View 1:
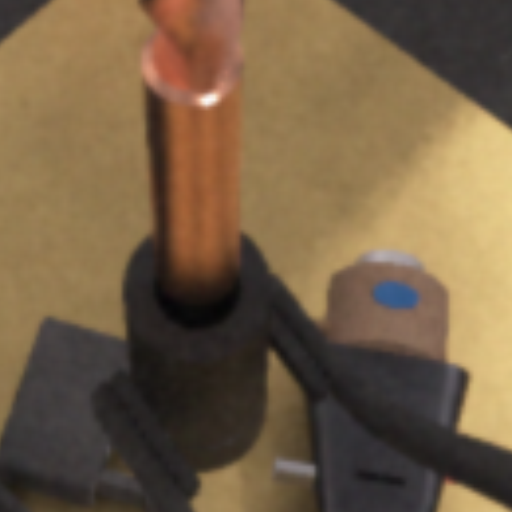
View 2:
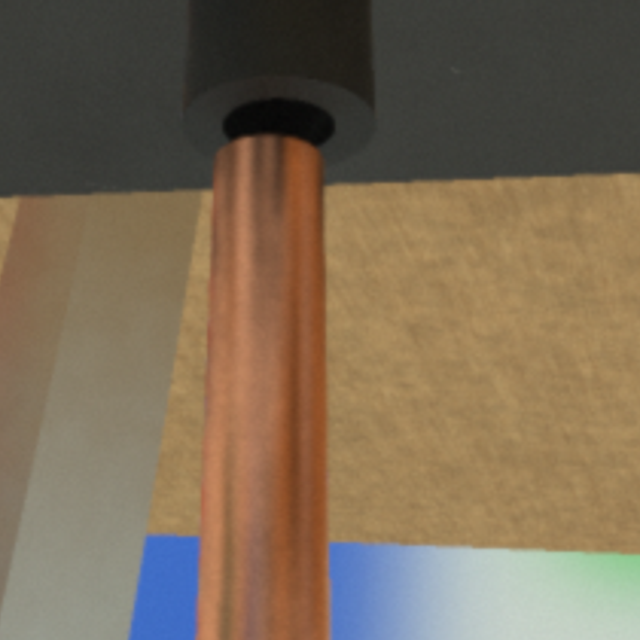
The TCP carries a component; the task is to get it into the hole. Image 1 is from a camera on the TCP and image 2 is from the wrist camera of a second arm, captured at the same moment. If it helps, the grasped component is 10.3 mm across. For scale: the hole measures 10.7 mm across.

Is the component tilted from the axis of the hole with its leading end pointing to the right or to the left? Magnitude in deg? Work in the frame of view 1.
0.1 degrees left
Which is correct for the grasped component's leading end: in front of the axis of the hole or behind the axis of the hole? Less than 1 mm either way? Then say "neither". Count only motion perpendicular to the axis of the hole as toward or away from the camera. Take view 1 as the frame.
behind
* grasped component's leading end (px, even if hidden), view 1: [196, 268]
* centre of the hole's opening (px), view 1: [197, 287]
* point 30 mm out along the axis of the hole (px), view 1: [194, 173]
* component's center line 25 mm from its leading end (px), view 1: [194, 173]
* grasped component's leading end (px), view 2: [269, 152]
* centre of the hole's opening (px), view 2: [278, 127]
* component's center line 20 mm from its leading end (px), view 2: [266, 360]
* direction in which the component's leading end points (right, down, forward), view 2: [0.00, -0.81, 0.59]
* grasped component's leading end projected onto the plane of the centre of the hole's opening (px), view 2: [269, 134]
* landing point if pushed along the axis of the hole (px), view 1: [197, 275]
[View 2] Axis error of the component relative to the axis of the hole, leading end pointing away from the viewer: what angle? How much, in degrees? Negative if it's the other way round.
0.0
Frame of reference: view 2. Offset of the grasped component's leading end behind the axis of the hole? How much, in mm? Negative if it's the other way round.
1
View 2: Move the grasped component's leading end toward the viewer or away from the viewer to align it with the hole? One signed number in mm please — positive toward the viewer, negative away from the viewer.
1
